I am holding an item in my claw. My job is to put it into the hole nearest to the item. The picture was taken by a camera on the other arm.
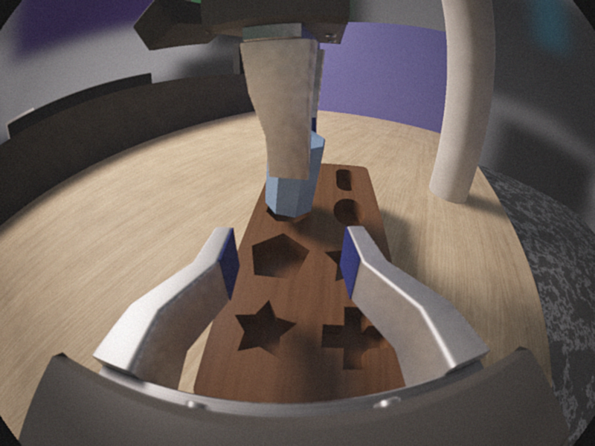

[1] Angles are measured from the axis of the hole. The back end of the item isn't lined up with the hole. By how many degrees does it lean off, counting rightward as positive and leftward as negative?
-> +7°
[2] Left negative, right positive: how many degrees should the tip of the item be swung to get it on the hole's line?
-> 7°
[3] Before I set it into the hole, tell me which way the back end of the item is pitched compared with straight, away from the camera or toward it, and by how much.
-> Toward the camera by 4°
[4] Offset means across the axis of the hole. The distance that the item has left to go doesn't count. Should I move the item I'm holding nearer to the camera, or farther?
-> I should move it farther.
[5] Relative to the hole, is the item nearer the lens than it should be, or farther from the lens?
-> Nearer
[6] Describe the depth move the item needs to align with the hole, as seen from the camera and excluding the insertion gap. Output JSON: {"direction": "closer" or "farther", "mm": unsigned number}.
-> {"direction": "farther", "mm": 5.2}
